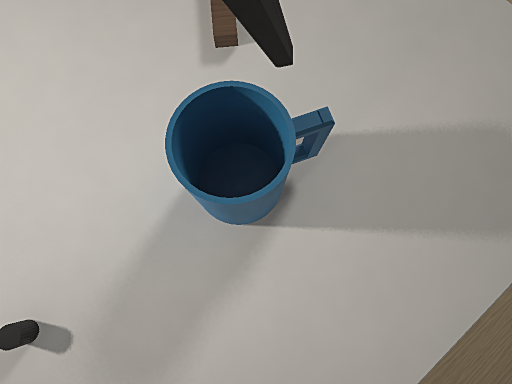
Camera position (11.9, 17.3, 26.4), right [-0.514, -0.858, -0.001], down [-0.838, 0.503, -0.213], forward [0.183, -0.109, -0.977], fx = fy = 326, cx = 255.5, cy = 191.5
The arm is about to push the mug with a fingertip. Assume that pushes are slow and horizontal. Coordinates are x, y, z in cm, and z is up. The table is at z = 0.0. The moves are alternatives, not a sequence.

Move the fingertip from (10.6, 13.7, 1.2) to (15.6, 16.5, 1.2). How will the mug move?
It slides, and turns clockwise by about 35° (seen from above).

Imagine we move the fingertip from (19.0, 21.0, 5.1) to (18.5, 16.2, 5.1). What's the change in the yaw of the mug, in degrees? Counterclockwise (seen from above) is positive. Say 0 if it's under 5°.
0
